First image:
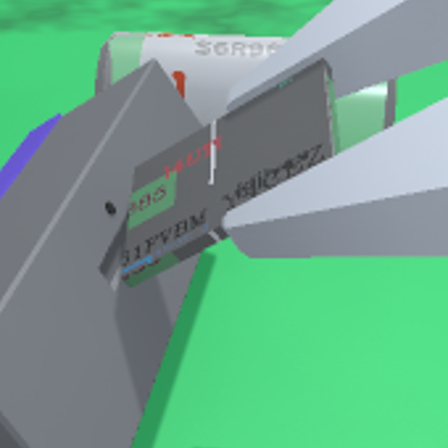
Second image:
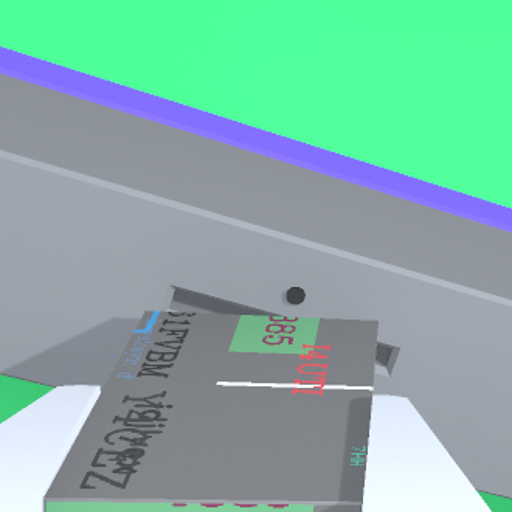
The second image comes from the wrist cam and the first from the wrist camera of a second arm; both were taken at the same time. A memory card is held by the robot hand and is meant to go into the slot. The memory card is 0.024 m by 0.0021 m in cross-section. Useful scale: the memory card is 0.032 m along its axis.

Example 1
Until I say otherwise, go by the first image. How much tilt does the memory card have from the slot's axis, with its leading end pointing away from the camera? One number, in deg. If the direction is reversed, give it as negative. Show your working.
Leading end at (131, 225)
30 mm back along its center line: (319, 121)
If it were straight, that would be at (319, 121)
The difference has a component of 0.0 px away from the camera
At about 2.11 px/mm, that's 0.0 / 2.11 = 0.0 mm
Its tail end leans asin(0.0 / 30) = 0° that way
=> 0
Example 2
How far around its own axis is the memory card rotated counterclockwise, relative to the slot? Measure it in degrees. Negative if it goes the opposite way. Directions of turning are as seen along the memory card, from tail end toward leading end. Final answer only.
15
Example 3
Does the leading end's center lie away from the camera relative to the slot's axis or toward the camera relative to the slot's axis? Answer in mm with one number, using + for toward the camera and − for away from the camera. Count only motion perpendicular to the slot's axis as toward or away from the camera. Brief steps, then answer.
The first image: leading end at (131, 225), slot at (128, 234)
The second image: leading end at (264, 323), slot at (282, 332)
Let g be the gap along the axis, d the offset away from the first image's camera, and s the offset downward in the first image
s ≈ -1.0 mm
In the first image it looks 1.0 mm out along the axis: 0.9 g + 0.44 d = 1.0
In the second image it looks -2.1 mm across the axis (right is positive): 0.93 d - 0.36 s = -2.1
Solving: g = 2.4 mm, d = -2.6 mm
=> 2.6
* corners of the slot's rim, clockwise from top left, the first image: (142, 191), (151, 203), (113, 284), (102, 270)
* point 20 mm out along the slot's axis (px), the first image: (246, 170)
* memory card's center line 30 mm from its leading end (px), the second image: (211, 496)
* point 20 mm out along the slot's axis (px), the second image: (255, 434)
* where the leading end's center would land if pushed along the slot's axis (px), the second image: (267, 313)
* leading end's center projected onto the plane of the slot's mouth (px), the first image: (118, 232)
